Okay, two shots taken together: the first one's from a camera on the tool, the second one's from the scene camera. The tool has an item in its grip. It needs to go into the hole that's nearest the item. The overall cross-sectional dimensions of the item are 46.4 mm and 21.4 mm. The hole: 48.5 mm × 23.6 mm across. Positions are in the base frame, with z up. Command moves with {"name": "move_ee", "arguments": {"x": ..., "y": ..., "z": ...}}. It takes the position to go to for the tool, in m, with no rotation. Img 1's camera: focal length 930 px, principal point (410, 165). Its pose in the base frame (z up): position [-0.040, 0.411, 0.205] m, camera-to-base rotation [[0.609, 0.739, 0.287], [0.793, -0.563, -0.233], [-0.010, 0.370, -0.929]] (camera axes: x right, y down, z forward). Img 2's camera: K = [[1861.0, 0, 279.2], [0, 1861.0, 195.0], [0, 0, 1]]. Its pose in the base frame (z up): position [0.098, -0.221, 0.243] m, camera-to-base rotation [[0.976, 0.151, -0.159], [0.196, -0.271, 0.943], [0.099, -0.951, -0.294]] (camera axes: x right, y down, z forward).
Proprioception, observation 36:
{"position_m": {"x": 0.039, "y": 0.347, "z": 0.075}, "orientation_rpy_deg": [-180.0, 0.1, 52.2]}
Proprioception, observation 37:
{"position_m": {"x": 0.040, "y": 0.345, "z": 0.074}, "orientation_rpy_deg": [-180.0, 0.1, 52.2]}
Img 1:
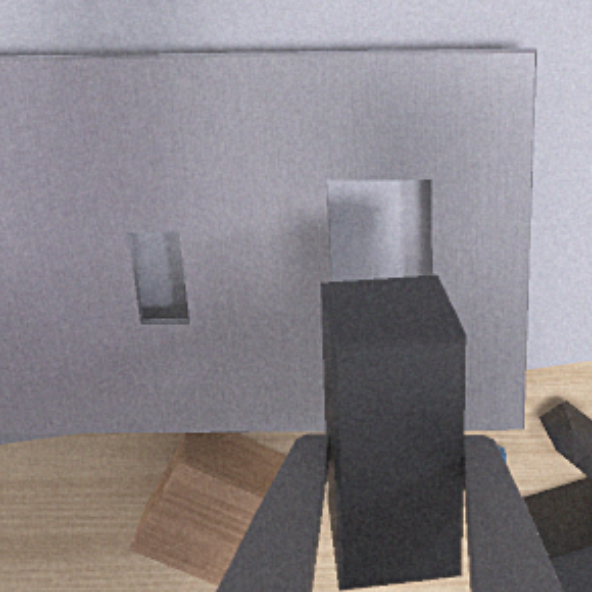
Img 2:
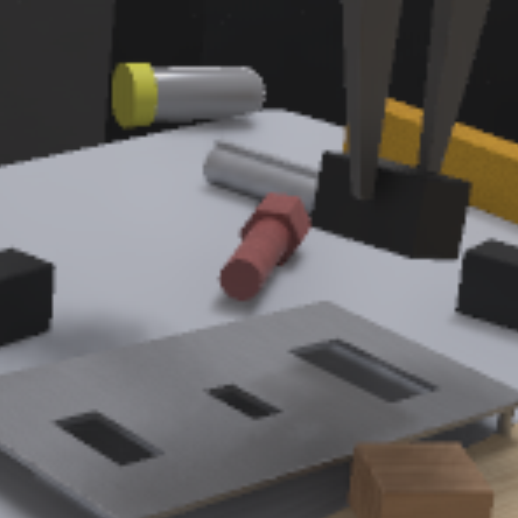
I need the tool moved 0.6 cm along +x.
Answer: {"name": "move_ee", "arguments": {"x": 0.046, "y": 0.345, "z": 0.074}}

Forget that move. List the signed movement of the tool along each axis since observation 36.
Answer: {"x": 0.001, "y": -0.002, "z": -0.001}

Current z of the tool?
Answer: 0.074 m

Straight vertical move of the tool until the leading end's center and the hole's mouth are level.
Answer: {"name": "move_ee", "arguments": {"x": 0.040, "y": 0.345, "z": 0.031}}

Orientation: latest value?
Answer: [-180.0, 0.1, 52.2]
